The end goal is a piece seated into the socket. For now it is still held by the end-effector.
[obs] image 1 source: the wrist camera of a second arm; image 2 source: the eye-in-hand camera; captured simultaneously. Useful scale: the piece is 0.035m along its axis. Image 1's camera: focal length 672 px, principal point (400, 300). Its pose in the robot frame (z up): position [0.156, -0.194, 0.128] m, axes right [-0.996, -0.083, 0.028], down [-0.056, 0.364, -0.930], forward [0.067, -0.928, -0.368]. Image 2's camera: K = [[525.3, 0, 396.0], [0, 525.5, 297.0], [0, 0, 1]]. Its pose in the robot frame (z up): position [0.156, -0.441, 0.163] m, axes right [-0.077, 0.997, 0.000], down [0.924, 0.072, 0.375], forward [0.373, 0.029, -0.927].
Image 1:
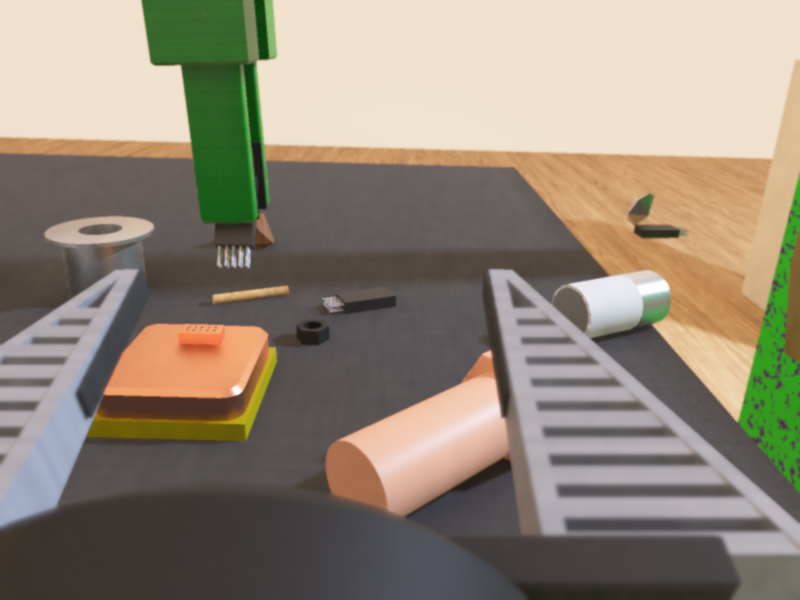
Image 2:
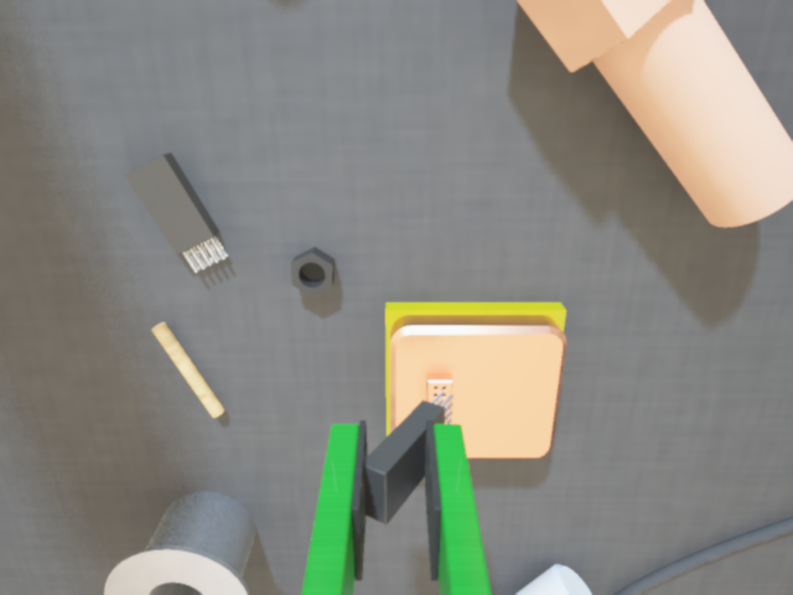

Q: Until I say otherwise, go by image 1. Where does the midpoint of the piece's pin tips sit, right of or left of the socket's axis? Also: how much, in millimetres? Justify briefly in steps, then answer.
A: Tip at (233, 266), socket at (201, 328)
Gap along the axis ≈ 24.9 mm
Pushed straight in, it lands at (237, 328)
Its miss has a component of 36.2 px right
Scale that way ≈ 2.73 px/mm
Offset = 36.2 / 2.73 = 13.3 mm
So: right, 13.3 mm
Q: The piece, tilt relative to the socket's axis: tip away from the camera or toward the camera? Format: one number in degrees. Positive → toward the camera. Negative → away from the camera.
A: 30
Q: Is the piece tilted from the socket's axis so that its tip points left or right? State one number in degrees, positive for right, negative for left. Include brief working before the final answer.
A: Tip at (233, 266)
10 mm back along its center line: (234, 240)
If it were straight, that would be at (231, 240)
The difference has a component of 3.7 px right
At about 2.82 px/mm, that's 3.7 / 2.82 = 1.3 mm
Its rear end leans asin(1.3 / 10) = 7° that way, so its tip points left
So: -7
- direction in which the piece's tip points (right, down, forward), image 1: [-0.02, 0.99, -0.16]
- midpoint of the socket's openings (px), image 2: (439, 402)
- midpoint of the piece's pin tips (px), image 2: (446, 411)
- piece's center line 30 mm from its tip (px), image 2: (385, 481)
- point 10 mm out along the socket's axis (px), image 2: (442, 421)
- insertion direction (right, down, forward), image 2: [0.00, -0.37, 0.93]
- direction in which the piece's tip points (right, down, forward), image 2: [0.51, -0.33, 0.79]
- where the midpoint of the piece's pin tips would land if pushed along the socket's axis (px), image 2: (439, 363)
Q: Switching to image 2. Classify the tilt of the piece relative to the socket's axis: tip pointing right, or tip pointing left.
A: right
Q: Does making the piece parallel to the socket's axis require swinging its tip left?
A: yes
